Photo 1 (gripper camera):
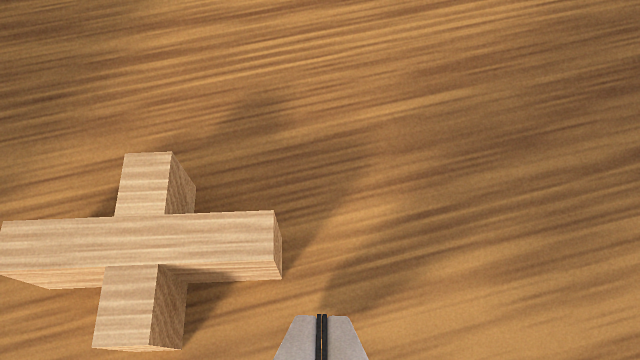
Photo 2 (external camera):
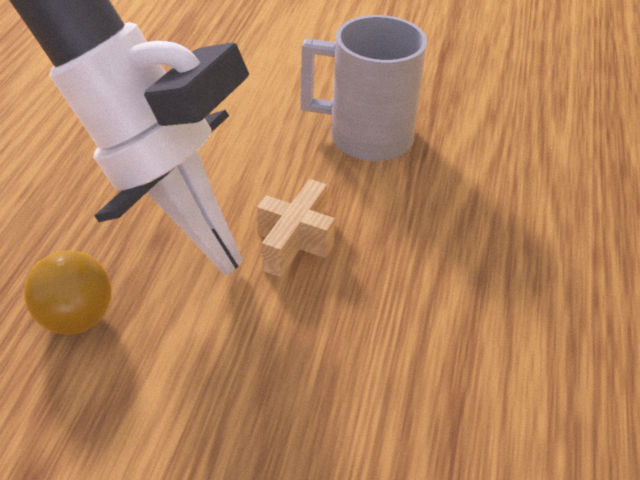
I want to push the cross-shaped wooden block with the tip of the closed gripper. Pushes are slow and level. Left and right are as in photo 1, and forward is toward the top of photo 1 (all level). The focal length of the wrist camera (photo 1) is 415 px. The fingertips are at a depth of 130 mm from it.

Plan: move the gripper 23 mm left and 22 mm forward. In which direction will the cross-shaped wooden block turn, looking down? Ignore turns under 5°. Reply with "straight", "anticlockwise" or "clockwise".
anticlockwise

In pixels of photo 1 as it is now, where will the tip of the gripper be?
(254, 255)

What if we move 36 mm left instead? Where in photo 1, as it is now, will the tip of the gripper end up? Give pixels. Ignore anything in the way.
(205, 325)

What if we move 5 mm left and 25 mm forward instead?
(307, 247)

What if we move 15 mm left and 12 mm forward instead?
(274, 287)

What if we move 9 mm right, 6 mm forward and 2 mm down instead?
(348, 305)

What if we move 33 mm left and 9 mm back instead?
(214, 355)
